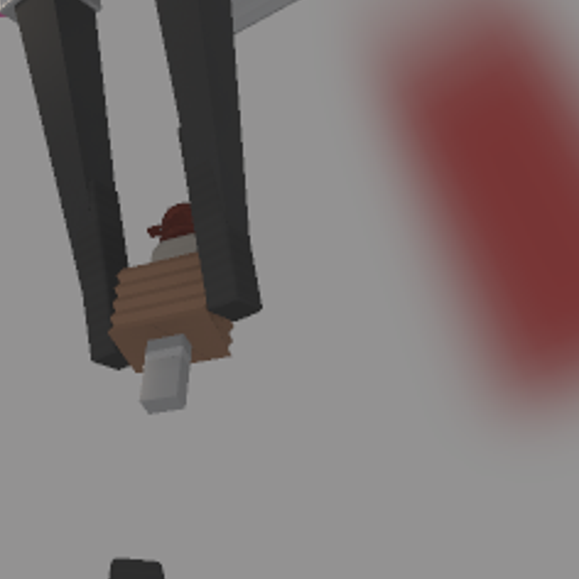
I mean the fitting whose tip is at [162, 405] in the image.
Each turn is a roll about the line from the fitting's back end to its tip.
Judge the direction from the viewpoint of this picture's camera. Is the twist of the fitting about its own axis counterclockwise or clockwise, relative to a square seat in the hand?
clockwise

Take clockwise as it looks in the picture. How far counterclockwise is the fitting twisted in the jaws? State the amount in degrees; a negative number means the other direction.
-14
